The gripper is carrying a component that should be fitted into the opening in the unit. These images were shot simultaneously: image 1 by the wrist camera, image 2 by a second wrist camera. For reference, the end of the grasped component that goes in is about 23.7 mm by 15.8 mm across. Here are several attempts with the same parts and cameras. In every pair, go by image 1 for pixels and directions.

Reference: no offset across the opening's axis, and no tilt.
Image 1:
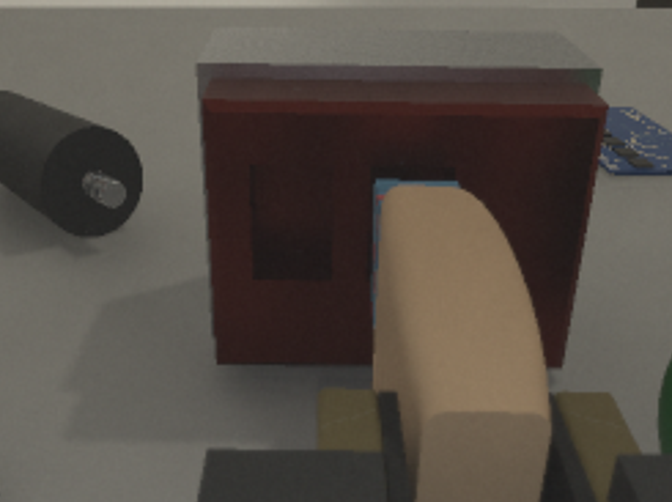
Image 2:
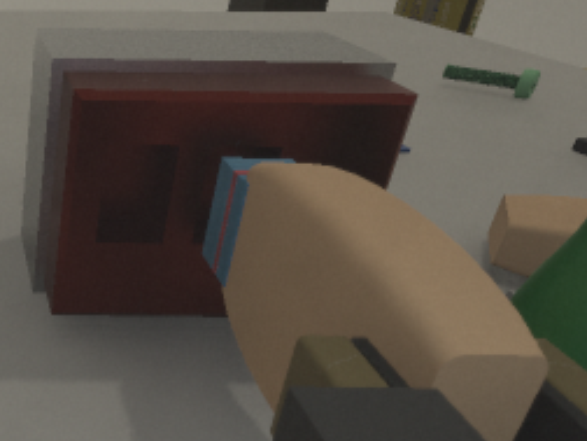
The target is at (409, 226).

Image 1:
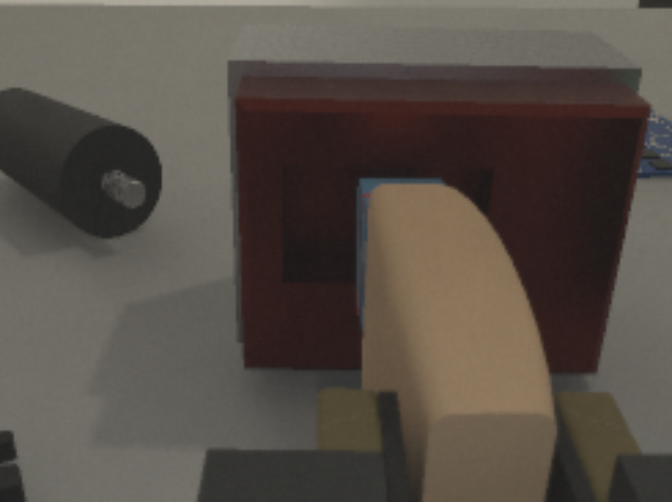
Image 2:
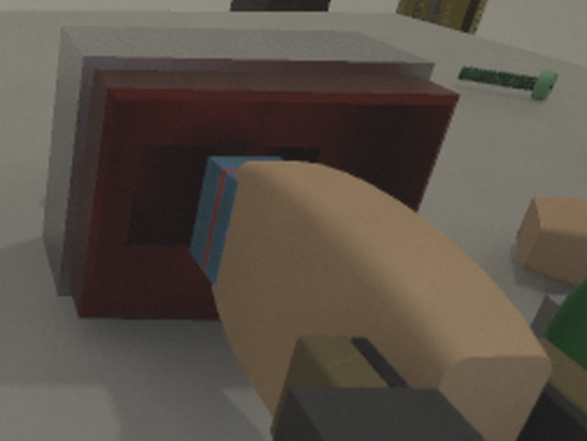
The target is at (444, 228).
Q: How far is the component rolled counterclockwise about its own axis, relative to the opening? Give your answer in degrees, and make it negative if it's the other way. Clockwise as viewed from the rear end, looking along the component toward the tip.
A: 0.3

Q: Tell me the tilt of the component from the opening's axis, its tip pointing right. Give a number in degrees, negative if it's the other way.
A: -2.2

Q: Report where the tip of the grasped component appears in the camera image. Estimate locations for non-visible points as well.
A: (395, 234)

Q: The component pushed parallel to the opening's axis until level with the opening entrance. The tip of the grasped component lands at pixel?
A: (395, 230)

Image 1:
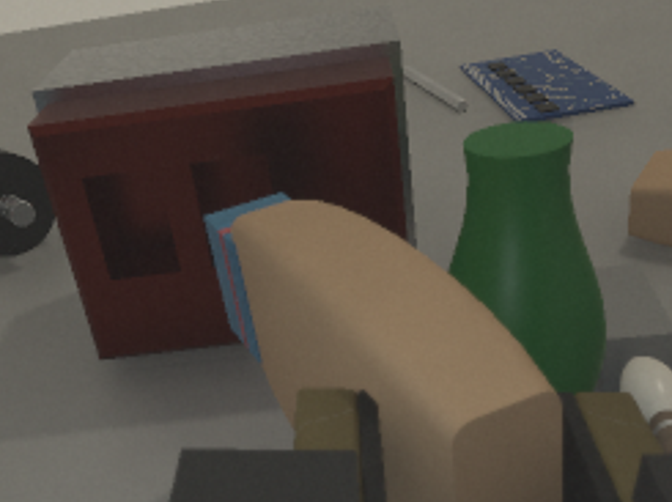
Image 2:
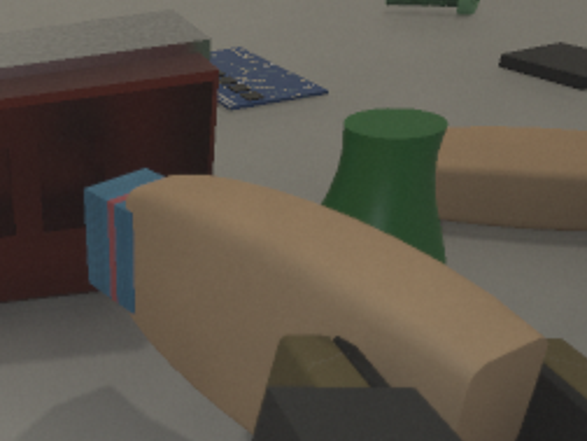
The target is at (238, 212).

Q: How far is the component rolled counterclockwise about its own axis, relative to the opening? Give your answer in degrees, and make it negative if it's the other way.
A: 1.4

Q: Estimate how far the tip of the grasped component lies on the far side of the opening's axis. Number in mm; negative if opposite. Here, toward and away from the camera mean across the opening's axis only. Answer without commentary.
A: -3.1

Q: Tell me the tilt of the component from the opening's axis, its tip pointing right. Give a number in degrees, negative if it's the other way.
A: -21.9

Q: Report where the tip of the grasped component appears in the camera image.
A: (253, 259)

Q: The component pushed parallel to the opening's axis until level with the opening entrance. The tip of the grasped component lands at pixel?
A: (261, 203)

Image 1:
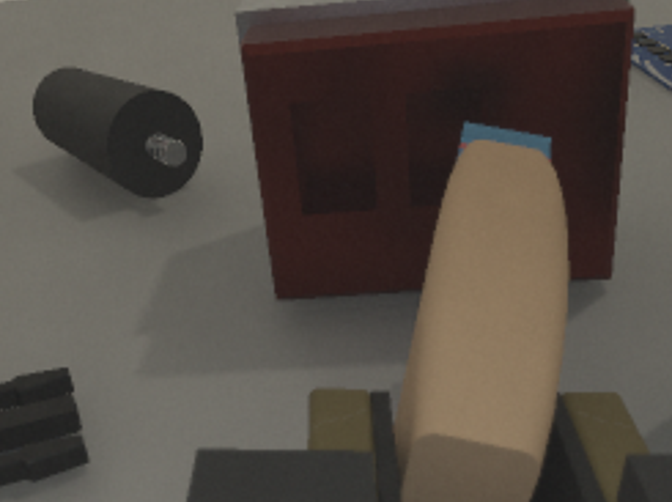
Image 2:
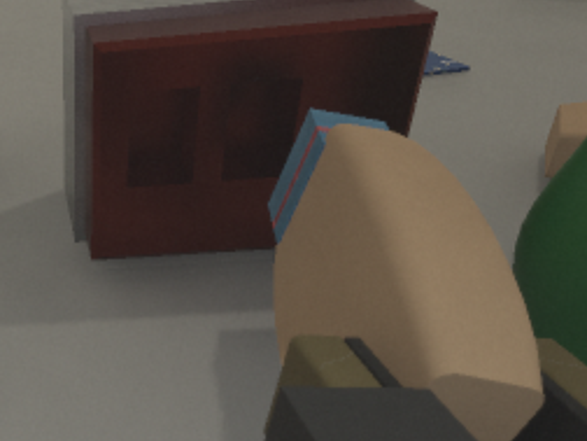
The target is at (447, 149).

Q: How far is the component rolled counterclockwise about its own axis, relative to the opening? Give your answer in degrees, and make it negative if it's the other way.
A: -12.5

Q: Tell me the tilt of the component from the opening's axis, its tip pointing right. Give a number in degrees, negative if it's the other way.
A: 9.7

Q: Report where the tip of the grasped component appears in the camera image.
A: (493, 185)

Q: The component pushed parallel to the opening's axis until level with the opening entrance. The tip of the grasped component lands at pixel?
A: (481, 146)

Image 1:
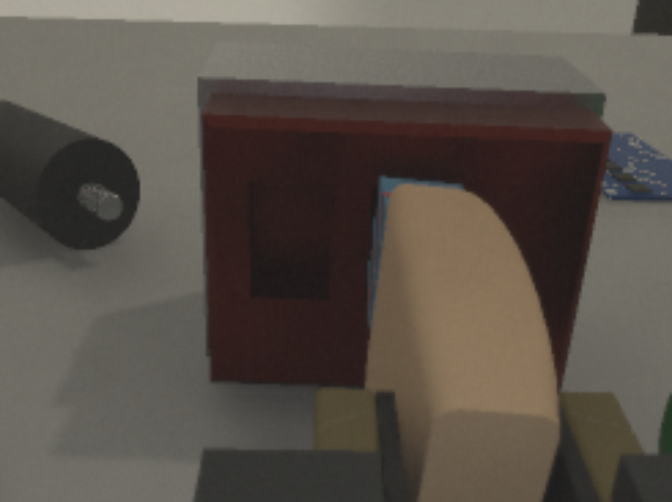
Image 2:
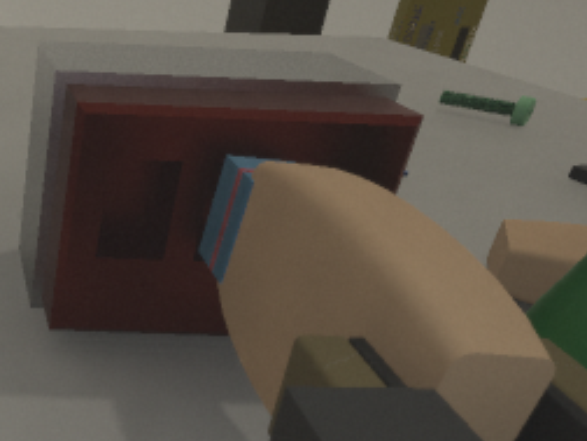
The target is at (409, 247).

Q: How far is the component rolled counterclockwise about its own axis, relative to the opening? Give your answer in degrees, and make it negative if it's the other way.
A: -3.2

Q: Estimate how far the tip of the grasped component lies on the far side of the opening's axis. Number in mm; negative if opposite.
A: -2.7

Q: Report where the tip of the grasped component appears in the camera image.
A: (411, 236)

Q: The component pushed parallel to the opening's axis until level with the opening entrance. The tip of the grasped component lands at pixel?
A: (411, 234)

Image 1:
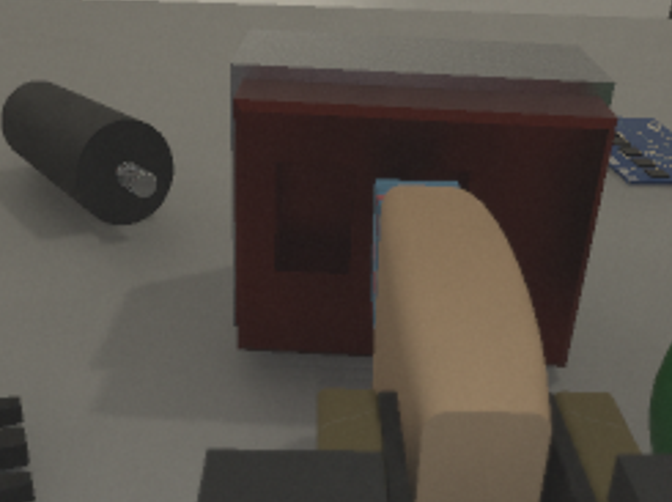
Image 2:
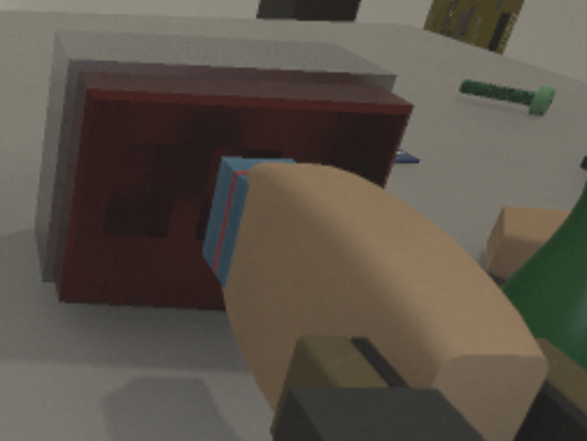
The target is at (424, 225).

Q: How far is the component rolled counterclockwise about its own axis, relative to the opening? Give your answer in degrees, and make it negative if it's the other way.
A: 1.5

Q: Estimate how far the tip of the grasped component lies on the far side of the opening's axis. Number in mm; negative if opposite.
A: -4.4

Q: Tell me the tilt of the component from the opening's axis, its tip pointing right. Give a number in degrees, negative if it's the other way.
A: -2.1

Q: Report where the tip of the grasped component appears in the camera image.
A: (411, 236)

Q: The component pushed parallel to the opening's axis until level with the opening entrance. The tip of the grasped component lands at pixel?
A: (408, 208)
